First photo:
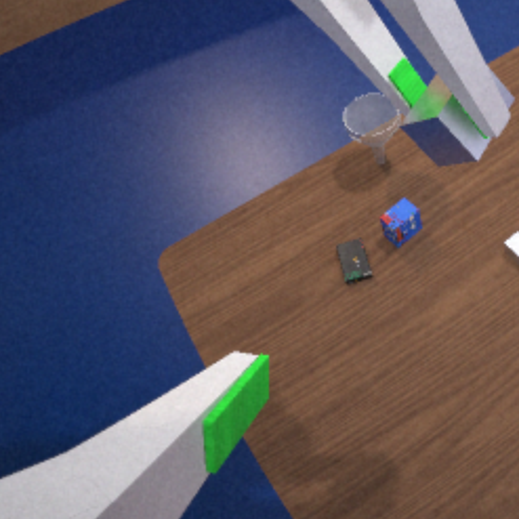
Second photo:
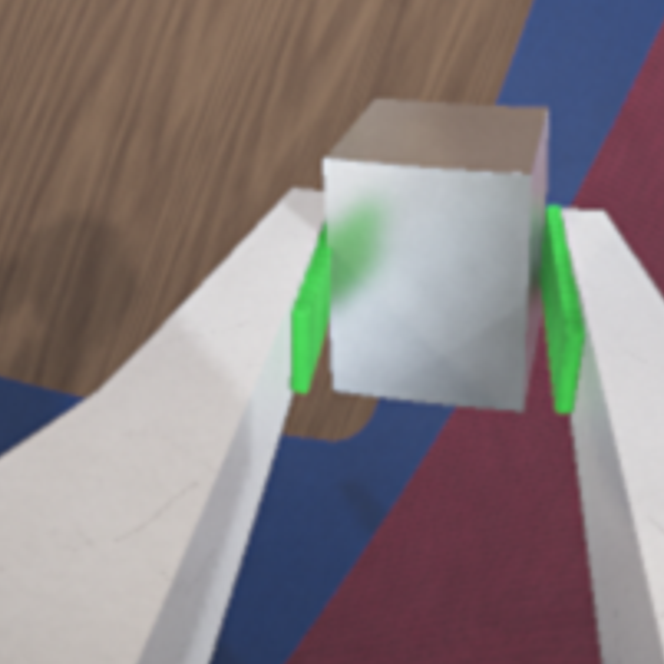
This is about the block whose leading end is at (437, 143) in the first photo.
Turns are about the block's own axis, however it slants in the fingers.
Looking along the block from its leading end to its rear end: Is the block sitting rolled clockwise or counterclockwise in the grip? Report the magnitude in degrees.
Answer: counterclockwise, 9°
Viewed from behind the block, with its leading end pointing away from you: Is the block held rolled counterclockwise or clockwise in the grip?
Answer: clockwise
